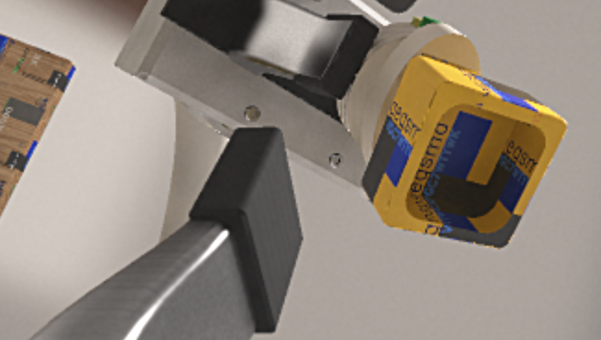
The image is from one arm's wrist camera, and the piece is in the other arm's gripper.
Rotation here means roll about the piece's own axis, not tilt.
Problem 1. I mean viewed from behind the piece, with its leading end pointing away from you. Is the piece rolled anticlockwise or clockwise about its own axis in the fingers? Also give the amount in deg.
15 deg clockwise
